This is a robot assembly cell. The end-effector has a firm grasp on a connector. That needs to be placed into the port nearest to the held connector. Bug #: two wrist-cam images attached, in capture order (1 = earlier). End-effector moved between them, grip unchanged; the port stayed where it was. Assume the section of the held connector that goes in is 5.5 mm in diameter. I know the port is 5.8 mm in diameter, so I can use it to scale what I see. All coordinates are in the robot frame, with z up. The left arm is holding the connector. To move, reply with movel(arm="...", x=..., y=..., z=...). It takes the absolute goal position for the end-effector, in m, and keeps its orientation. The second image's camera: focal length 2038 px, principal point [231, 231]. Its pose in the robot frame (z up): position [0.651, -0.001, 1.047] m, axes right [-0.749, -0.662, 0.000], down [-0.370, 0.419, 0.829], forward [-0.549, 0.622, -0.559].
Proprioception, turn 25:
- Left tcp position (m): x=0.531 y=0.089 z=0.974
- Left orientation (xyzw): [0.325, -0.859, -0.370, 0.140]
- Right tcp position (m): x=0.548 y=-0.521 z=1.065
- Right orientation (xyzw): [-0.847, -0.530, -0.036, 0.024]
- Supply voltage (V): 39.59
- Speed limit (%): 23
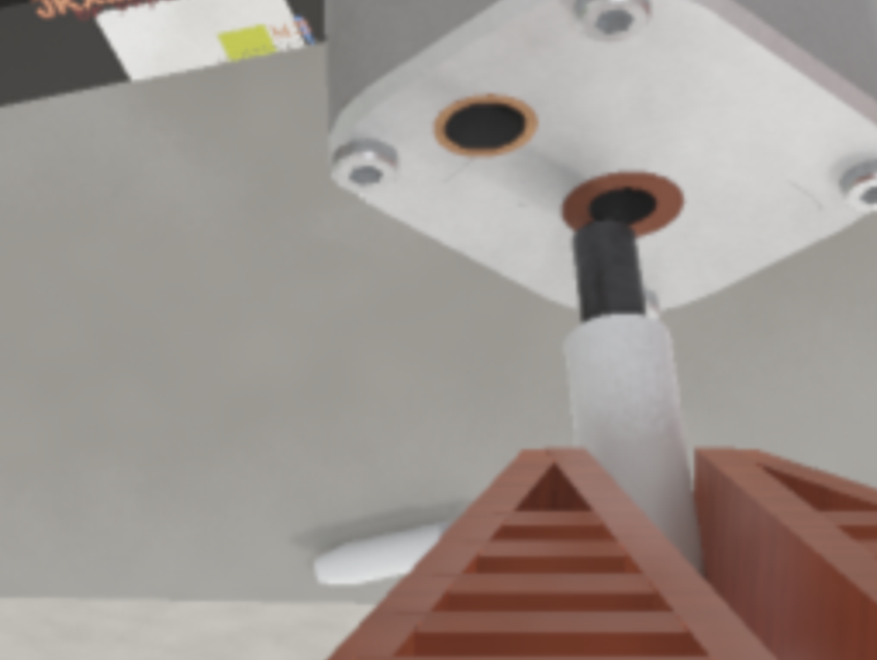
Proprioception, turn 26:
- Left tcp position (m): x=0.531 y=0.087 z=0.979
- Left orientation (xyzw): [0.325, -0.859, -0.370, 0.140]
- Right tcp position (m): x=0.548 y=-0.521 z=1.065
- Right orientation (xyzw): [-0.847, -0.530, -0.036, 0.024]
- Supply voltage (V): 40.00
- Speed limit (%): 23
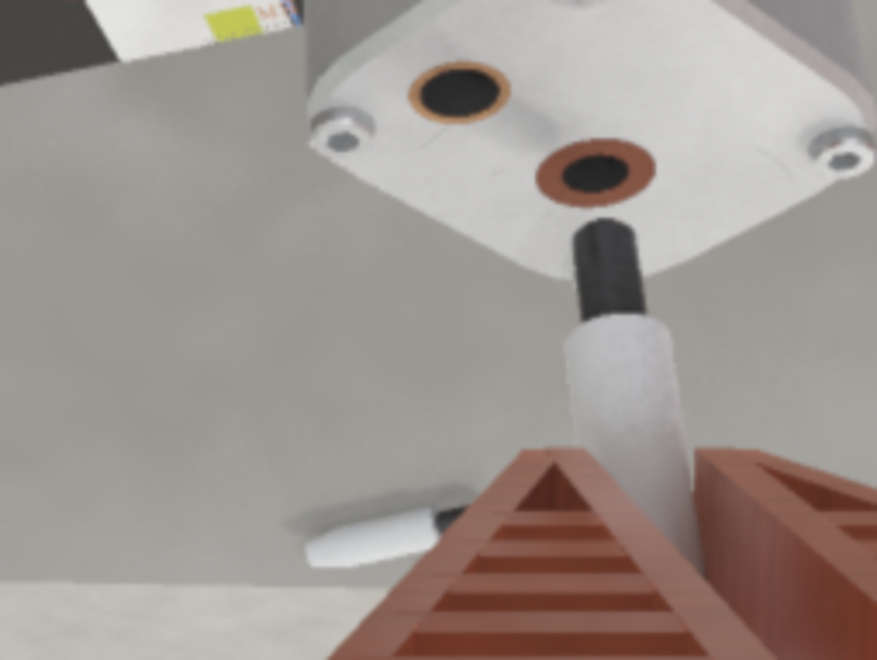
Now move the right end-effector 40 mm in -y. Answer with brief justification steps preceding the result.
Now at x=0.548 y=-0.521 z=1.065
Move by x=0.000 y=-0.040 z=0.000
x: 0.548 + 0.000 = 0.548
y: -0.521 - 0.040 = -0.561
z: 1.065 + 0.000 = 1.065
Final answer: movel(arm="right", x=0.548, y=-0.561, z=1.065)

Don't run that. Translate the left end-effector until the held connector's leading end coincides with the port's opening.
movel(arm="left", x=0.531, y=0.087, z=0.973)
